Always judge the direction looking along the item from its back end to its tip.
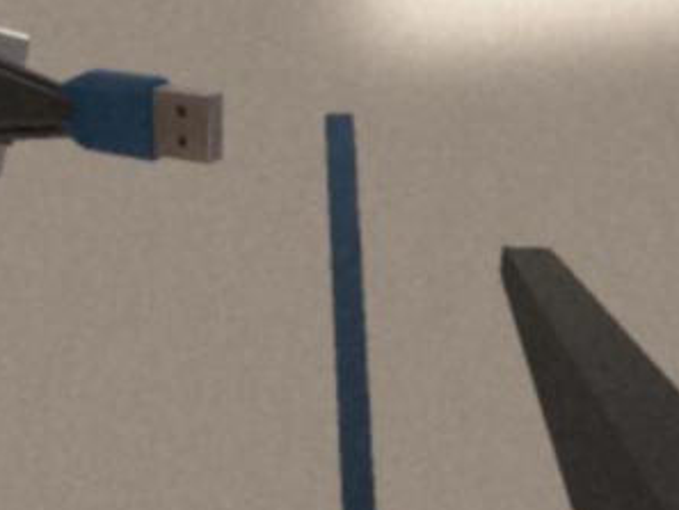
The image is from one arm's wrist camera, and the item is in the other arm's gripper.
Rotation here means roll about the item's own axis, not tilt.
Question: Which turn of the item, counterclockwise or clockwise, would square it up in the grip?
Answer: counterclockwise
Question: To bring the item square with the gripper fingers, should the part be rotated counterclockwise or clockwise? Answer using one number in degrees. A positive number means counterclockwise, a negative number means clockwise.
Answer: 19
